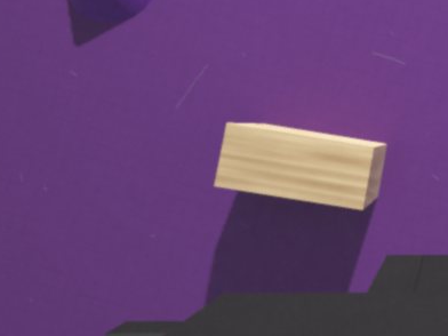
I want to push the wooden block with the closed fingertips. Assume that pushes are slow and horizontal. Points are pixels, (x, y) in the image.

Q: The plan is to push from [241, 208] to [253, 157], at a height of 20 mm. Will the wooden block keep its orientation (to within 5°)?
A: No
